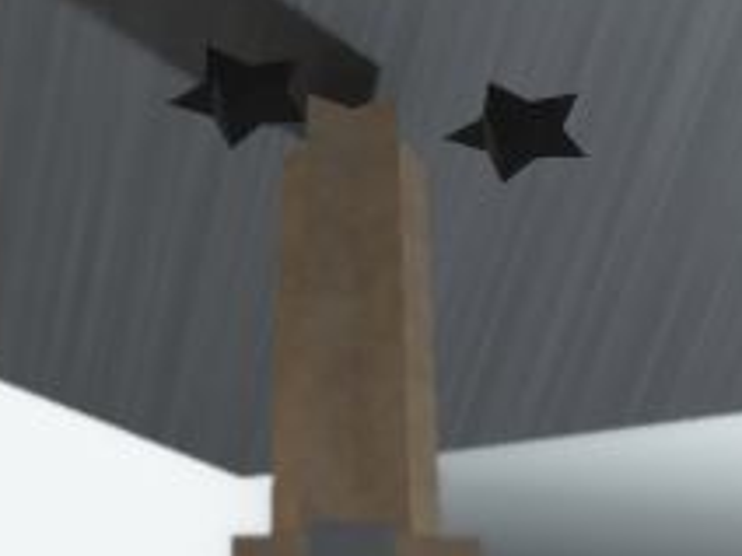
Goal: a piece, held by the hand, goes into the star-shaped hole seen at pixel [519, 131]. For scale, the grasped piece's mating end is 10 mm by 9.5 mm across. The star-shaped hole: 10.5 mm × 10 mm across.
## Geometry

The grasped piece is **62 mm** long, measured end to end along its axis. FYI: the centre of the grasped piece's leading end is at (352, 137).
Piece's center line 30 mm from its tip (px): (354, 446)
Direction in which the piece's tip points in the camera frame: [0.05, -0.48, 0.88]
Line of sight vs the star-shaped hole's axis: 45.9°
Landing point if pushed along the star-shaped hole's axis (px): (352, 118)
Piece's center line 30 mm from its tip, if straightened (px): (363, 497)
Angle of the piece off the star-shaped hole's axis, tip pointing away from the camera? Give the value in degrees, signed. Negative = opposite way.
8.6
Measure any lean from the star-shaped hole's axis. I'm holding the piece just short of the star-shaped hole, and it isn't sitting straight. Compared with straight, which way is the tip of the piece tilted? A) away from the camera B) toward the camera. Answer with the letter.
A
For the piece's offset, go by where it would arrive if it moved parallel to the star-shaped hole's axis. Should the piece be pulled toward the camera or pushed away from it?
pushed
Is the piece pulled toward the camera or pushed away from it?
pulled
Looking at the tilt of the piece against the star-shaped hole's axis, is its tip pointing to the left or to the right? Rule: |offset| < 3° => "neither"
neither
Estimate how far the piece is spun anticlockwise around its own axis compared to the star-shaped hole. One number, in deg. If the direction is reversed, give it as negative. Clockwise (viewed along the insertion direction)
10.9
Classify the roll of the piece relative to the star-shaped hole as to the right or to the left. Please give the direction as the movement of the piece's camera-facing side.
Left
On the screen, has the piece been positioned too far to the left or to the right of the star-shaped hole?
It has been positioned too far to the left.
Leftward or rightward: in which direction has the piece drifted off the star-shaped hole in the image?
Leftward
